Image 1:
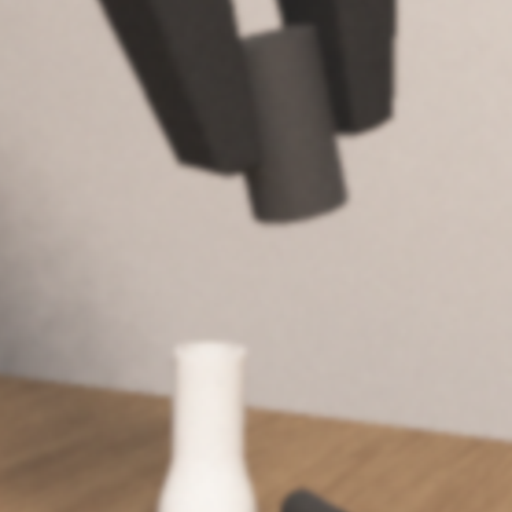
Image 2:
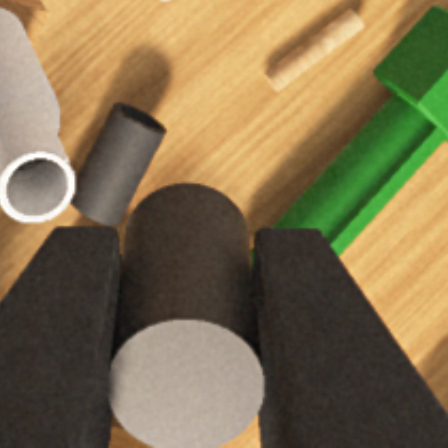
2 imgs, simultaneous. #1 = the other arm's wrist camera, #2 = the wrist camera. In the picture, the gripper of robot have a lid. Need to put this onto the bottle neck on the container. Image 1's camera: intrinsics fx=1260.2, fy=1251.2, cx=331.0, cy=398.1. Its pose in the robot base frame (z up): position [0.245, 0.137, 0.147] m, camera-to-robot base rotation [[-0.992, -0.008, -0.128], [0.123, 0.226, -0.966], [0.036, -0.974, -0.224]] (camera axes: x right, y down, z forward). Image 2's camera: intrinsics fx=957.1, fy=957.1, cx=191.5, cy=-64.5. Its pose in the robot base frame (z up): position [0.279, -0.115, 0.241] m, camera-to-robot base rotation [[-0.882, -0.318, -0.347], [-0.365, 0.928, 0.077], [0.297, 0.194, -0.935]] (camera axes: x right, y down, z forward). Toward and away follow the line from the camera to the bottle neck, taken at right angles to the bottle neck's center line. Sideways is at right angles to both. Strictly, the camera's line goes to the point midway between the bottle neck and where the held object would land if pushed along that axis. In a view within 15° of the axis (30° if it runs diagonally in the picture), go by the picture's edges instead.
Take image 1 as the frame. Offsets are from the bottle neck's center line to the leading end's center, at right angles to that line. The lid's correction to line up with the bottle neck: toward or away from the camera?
Toward

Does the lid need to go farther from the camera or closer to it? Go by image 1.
Closer to the camera, by 8 mm.

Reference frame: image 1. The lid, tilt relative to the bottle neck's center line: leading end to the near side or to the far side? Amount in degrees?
far side, 11 degrees

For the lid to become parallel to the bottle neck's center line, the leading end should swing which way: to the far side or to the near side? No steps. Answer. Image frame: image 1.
near side

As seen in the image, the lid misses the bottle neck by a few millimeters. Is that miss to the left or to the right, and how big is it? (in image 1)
To the right, 14 mm
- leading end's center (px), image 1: [301, 208]
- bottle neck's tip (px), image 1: [210, 349]
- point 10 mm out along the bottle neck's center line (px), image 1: [210, 287]
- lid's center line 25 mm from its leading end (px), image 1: [267, 55]
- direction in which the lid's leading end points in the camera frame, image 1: [0.20, 0.89, 0.40]
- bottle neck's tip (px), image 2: [37, 187]
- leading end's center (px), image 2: [186, 237]
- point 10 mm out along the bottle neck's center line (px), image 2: [48, 219]
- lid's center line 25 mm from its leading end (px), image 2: [185, 369]
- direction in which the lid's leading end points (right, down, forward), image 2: [0.00, -0.25, 0.97]
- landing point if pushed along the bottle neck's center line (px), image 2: [144, 165]
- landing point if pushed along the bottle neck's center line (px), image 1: [297, 342]
